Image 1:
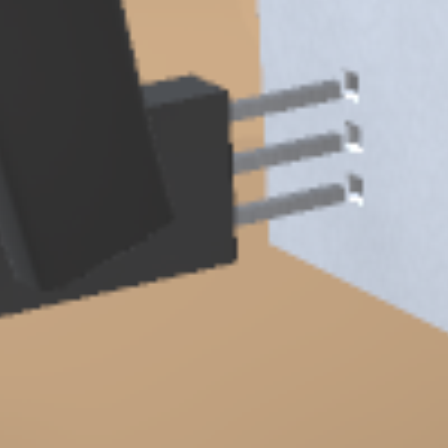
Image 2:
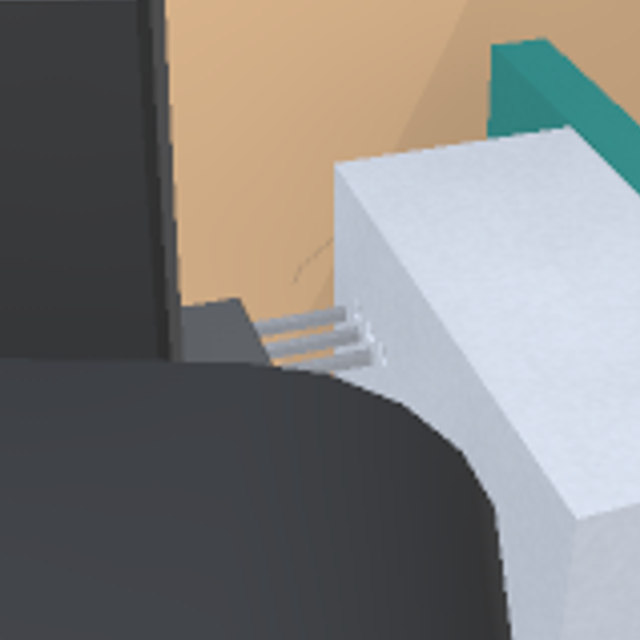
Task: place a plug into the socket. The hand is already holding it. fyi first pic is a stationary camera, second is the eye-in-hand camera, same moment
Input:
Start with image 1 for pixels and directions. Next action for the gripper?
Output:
It's lined up and straight, so slide it straight in.
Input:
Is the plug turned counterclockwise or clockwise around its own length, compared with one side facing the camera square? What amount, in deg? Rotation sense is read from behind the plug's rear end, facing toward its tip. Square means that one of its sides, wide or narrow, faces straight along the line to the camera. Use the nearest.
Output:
clockwise, 20°
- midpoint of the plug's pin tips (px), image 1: [339, 141]
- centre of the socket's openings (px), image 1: [353, 136]
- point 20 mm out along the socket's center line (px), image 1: [82, 196]
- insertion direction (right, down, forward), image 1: [0.86, -0.22, 0.46]
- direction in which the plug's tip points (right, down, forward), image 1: [0.86, -0.22, 0.47]
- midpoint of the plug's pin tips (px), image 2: [357, 334]
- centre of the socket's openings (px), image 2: [370, 332]
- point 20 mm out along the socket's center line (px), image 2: [148, 372]
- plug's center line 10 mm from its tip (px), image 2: [248, 355]
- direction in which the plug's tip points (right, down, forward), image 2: [0.95, -0.14, 0.28]
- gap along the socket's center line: 1.1 mm
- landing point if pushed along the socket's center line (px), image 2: [369, 332]
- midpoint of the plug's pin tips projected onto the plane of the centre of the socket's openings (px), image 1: [354, 137]
